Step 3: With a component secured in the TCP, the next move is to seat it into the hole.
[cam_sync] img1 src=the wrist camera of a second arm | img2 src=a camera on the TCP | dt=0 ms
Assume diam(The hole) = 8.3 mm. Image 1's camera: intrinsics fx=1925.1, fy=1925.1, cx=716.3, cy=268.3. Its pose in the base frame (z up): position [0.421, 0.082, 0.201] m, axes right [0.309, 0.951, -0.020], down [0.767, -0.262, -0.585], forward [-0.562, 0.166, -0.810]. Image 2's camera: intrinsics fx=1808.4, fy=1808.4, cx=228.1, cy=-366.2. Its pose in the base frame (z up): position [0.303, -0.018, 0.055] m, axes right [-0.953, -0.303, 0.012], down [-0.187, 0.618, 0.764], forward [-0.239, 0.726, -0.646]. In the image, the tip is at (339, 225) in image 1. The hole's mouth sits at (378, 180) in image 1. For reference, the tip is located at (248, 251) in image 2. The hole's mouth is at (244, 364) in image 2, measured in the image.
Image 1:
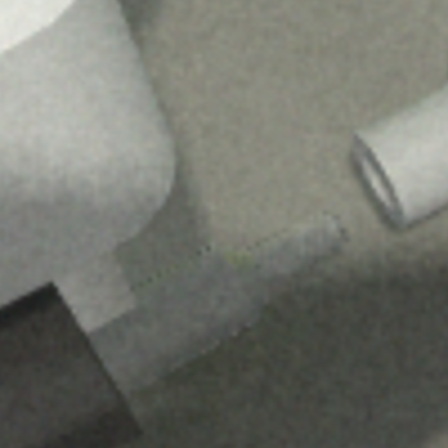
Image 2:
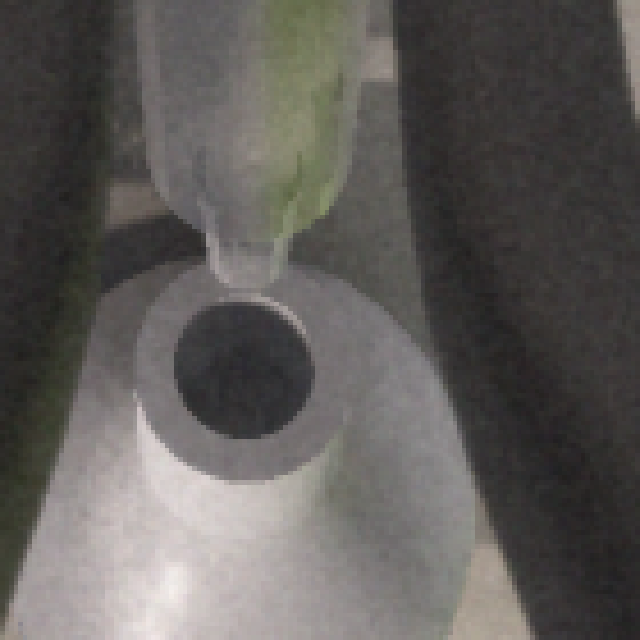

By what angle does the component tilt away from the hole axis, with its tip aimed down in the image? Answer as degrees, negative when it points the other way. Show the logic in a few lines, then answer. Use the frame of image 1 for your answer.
Tip at (339, 225)
20 mm back along its center line: (191, 307)
If it were straight, that would be at (189, 303)
The difference has a component of 3.9 px down in the image
At about 8.5 px/mm, that's 3.9 / 8.5 = 0.5 mm
Its back end leans asin(0.5 / 20) = 1° that way, so its tip points up in the image
Answer: -1
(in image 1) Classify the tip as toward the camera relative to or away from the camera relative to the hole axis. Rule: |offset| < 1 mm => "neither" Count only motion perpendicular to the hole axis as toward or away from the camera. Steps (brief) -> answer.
Image 1: tip at (339, 225), hole at (378, 180)
Image 2: tip at (248, 251), hole at (244, 364)
Let g be the gap along the axis, d the offset away from image 1's camera, and s the offset downward in image 1
s ≈ 2.6 mm
In image 1 it looks 6.7 mm out along the axis: 0.98 g + 0.19 d = 6.7
In image 2 it looks 6.0 mm out along the axis: 0.31 g + 0.79 d + 0.52 s = 6.0
Solving: g = 6.2 mm, d = 3.5 mm
Answer: away
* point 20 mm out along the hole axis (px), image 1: (228, 258)
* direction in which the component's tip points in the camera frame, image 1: [0.81, -0.49, 0.32]
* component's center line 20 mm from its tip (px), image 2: (249, 89)
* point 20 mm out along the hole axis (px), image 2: (253, 229)
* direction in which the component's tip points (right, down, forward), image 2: [0.00, 0.65, 0.76]
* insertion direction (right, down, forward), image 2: [-0.02, 0.65, 0.76]
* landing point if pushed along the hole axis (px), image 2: (245, 290)
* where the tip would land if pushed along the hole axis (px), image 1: (383, 202)
